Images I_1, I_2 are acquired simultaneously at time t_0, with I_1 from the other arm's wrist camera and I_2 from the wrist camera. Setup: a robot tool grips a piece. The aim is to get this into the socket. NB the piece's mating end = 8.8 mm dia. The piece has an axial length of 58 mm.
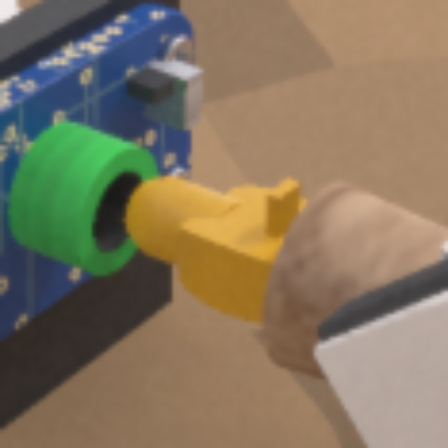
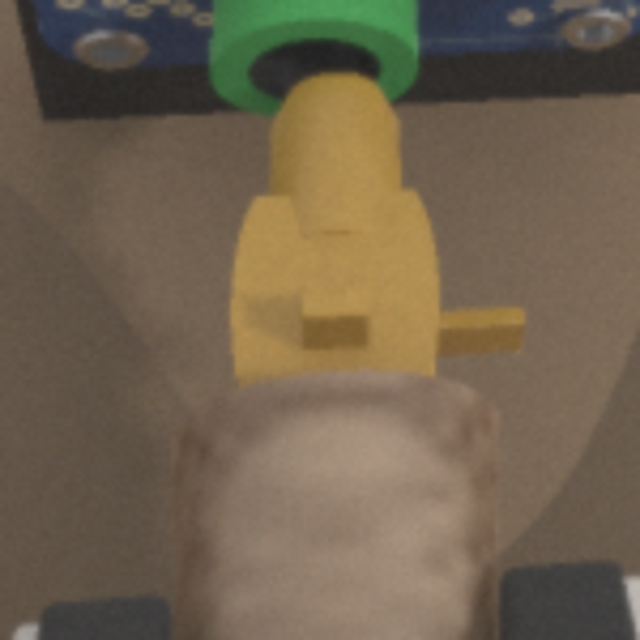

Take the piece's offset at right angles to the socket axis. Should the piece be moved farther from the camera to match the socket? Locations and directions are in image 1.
No
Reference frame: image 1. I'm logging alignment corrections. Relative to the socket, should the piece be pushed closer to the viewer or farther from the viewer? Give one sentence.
It should be pushed closer to the viewer.
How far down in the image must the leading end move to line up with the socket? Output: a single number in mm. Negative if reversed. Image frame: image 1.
1.2
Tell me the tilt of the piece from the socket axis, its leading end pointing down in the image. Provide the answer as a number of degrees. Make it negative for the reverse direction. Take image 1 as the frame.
0
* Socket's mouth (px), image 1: [119, 211]
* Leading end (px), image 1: [142, 208]
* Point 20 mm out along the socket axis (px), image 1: [272, 271]
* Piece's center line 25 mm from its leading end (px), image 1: [338, 284]
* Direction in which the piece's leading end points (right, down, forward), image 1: [-0.83, -0.24, 0.50]
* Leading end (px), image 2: [334, 96]
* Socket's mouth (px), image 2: [315, 71]
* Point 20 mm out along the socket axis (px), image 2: [314, 364]
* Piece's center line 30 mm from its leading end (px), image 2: [337, 574]
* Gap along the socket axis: 2.2 mm
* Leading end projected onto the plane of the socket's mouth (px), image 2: [334, 67]
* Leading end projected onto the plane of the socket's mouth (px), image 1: [126, 202]
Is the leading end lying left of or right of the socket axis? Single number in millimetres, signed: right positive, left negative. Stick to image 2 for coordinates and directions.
1.4
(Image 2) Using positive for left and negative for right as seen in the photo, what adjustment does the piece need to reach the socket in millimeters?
+1.4 mm
